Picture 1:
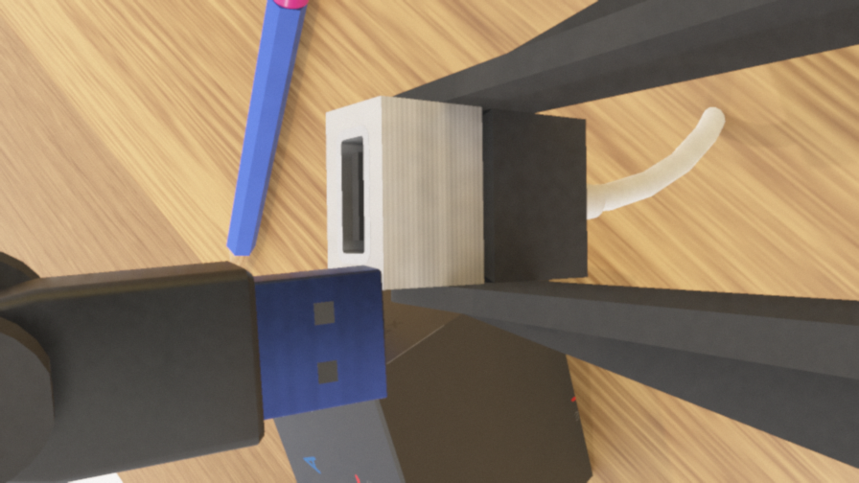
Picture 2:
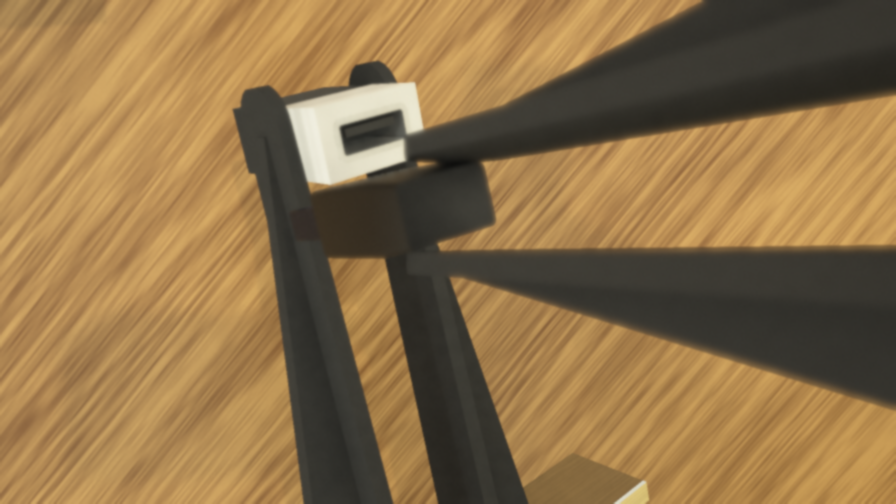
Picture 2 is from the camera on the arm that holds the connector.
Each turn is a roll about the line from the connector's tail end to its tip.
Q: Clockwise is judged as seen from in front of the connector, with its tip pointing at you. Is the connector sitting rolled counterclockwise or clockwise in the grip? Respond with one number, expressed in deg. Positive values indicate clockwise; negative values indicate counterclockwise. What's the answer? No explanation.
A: 14
